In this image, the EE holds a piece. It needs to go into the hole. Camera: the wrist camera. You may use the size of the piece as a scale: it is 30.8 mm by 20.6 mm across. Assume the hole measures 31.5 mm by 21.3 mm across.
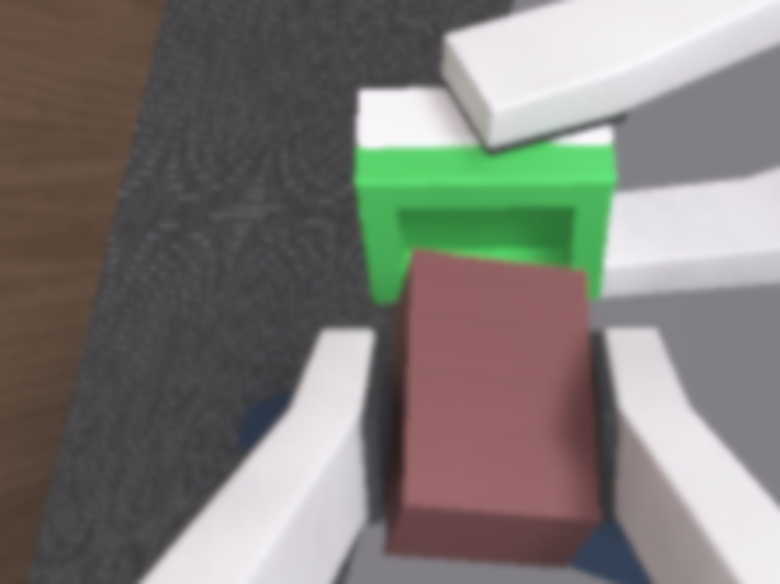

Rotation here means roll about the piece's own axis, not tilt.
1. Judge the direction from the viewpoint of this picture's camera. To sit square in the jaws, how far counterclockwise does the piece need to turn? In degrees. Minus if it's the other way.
13
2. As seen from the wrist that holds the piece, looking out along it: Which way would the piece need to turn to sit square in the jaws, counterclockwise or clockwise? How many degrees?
Counterclockwise, 13°
